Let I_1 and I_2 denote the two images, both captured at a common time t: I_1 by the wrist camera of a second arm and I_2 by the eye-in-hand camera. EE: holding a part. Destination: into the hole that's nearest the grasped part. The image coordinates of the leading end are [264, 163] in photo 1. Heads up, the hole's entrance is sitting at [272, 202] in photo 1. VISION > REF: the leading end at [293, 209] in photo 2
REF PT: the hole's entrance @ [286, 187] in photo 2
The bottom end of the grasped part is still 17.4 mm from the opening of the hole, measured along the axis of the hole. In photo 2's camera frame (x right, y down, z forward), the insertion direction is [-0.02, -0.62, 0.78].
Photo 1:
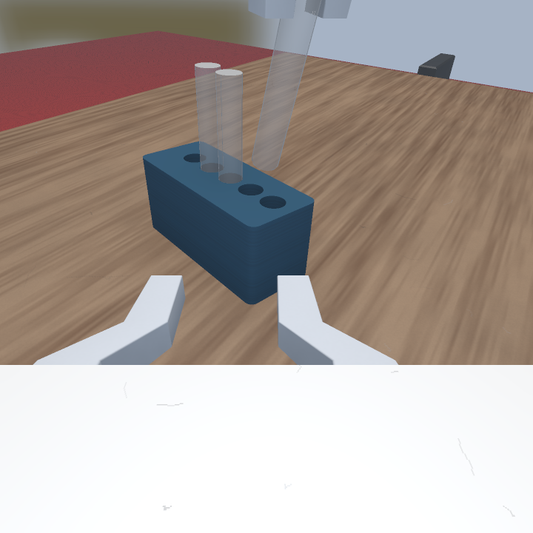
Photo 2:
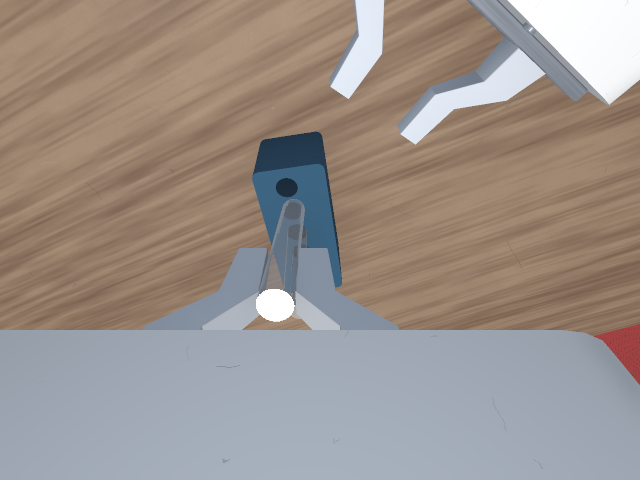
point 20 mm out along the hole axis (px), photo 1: [275, 156]
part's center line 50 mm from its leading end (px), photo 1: [296, 25]
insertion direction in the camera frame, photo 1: [-0.04, 0.80, 0.60]
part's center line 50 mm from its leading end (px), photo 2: [284, 255]
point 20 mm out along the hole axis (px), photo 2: [284, 209]
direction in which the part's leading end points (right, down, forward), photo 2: [0.00, -0.40, 0.92]
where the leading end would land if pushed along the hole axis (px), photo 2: [294, 190]
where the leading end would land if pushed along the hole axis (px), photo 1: [263, 202]
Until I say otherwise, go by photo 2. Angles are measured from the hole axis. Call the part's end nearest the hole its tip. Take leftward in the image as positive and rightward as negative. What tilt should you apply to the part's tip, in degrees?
3°
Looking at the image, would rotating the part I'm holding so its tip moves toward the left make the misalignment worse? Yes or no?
No
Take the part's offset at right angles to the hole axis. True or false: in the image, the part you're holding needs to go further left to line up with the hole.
True
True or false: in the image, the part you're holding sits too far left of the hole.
False
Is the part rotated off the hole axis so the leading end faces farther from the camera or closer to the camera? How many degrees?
farther, 14 deg
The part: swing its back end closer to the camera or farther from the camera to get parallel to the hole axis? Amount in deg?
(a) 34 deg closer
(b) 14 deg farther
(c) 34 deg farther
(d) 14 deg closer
b
